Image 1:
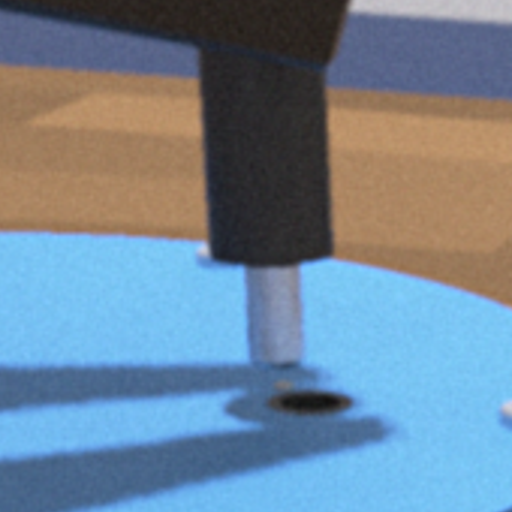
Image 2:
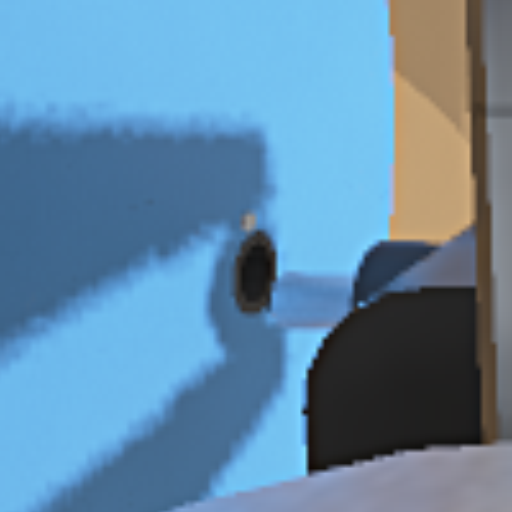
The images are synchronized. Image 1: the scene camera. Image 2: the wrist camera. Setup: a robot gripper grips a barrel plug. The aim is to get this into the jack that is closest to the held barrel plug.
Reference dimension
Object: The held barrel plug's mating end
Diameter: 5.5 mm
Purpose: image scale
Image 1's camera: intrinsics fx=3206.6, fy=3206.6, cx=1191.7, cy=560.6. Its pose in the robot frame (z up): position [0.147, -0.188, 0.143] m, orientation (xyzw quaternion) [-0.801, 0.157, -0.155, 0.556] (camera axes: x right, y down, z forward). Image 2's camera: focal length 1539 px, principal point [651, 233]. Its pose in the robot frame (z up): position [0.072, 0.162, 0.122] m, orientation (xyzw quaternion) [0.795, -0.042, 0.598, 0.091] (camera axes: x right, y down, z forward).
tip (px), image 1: [277, 365]
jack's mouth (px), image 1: [310, 402]
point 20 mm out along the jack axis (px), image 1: [306, 208]
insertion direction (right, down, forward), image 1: [-0.07, 0.94, 0.33]
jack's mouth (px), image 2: [255, 273]
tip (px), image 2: [279, 300]
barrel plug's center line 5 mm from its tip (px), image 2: [325, 301]
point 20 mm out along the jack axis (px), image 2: [440, 294]
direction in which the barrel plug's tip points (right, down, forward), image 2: [-0.95, -0.02, 0.30]
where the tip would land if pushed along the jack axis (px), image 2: [237, 295]
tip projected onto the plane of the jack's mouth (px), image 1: [278, 409]

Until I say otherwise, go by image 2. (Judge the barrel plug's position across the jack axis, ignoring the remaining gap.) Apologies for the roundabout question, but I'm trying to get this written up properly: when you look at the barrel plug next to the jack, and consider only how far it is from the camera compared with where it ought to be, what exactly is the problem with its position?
It's too close to the camera

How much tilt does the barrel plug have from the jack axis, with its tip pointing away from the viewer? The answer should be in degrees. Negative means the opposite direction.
2

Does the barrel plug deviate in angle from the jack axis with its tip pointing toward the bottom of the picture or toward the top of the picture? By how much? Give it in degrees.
4° down

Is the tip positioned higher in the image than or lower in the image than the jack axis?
lower

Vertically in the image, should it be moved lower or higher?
Higher

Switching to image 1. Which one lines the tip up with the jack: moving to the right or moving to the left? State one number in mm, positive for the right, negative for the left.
3.0
